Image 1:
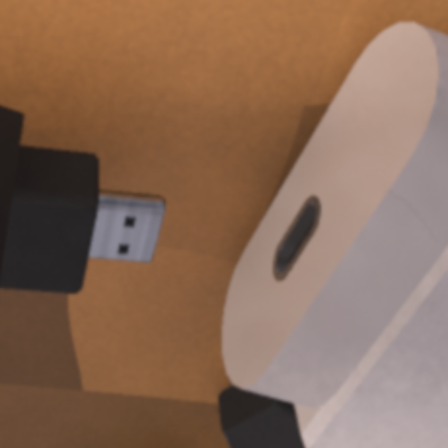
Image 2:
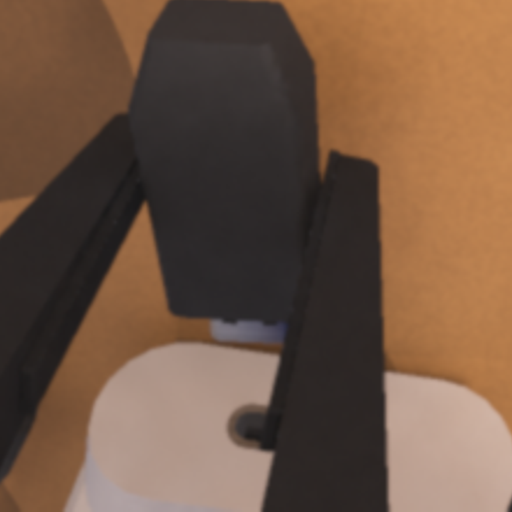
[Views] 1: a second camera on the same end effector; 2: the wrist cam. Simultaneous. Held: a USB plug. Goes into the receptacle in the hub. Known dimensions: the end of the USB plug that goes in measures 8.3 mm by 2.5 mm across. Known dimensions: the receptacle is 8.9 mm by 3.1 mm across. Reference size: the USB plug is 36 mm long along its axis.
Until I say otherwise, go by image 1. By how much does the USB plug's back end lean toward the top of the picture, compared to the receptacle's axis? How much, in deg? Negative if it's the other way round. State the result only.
-11.3
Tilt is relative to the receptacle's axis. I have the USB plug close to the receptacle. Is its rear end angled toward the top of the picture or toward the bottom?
Bottom
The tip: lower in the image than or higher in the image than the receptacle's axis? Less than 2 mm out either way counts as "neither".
lower
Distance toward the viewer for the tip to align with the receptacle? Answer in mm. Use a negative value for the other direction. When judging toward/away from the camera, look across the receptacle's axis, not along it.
+3
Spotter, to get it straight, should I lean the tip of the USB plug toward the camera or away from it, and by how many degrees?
Away from the camera, 3.2°
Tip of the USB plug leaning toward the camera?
Yes
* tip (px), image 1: [157, 230]
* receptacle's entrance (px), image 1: [296, 238]
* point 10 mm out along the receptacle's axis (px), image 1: [208, 210]
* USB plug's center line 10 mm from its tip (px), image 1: [60, 220]
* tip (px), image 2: [255, 331]
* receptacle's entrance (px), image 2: [279, 429]
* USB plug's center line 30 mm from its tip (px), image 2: [225, 81]
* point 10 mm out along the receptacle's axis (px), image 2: [294, 365]
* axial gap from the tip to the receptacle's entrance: 14 mm
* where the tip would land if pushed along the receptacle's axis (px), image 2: [237, 423]
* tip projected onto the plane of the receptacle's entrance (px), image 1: [277, 267]
